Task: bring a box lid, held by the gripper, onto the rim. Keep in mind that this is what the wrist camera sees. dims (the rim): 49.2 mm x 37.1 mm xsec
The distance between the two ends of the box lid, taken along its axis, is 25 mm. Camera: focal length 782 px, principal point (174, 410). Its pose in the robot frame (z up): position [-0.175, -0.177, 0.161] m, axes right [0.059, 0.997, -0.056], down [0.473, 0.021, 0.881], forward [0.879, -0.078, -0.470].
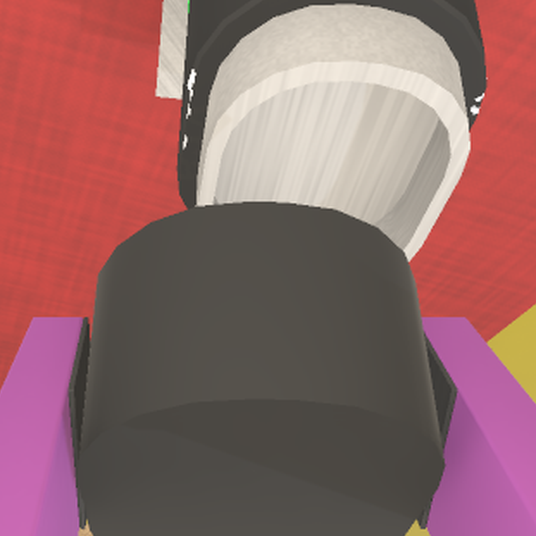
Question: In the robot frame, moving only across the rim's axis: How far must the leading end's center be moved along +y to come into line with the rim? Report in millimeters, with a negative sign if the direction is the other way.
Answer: 11.0
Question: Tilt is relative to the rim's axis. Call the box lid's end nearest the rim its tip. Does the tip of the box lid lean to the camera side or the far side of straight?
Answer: It leans to the far side, by 2°.
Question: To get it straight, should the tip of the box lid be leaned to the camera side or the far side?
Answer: Lean it 2° to the camera side.
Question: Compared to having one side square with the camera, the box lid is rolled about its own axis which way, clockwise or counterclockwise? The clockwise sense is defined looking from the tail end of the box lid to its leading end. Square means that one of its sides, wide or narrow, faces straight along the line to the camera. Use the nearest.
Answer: clockwise
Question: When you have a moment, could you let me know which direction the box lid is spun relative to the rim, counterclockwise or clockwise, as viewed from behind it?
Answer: Counterclockwise
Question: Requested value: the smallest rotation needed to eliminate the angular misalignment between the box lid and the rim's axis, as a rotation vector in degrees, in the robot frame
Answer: [2, 2, 0]
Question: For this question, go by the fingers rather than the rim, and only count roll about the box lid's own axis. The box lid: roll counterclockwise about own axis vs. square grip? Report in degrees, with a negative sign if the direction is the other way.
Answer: 0
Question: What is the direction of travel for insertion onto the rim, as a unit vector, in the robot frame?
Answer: [0.00, 0.00, -1.00]
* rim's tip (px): (321, 200)
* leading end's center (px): (247, 340)
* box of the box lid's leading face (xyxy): [95, 200, 413, 432]
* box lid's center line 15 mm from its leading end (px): (249, 436)
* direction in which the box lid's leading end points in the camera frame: [0.03, -0.86, 0.50]
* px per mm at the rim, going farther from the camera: 4.6
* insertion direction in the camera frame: [0.06, -0.88, 0.47]
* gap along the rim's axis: 26.0 mm
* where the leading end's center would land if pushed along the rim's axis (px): (249, 198)
